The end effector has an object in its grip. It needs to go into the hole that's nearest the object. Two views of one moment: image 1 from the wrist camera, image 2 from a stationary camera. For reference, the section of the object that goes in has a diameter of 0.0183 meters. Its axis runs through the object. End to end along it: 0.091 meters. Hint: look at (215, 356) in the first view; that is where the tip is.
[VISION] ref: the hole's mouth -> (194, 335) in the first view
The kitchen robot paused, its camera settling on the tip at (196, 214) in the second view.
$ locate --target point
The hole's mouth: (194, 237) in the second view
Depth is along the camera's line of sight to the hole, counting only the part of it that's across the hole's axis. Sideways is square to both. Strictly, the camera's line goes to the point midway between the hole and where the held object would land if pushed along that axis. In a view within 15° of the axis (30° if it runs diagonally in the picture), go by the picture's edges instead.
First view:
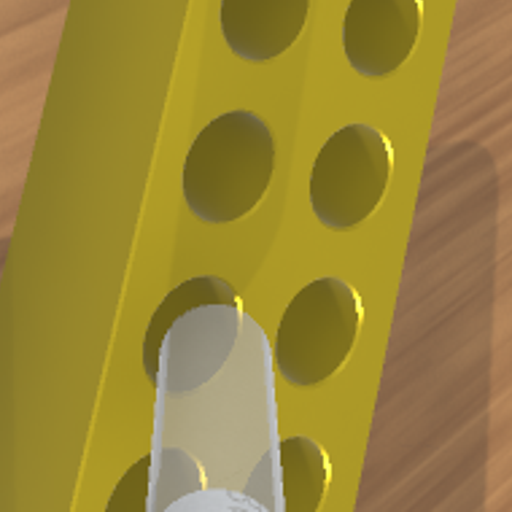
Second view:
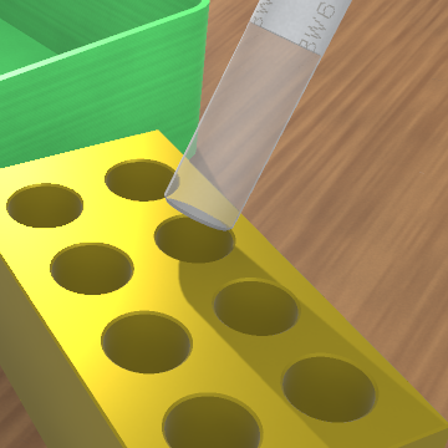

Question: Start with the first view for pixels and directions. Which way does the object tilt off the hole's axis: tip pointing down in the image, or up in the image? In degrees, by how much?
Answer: 23 degrees up
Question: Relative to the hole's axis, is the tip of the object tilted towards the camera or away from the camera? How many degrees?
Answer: 24 degrees away
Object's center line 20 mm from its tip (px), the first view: (215, 434)
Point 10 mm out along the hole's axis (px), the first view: (226, 365)
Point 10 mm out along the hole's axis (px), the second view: (197, 204)
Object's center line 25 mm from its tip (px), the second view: (245, 119)
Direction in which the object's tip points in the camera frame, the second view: [-0.42, 0.86, 0.29]
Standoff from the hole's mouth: 6.9 mm
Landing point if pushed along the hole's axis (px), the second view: (194, 237)
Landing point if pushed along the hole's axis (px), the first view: (193, 336)
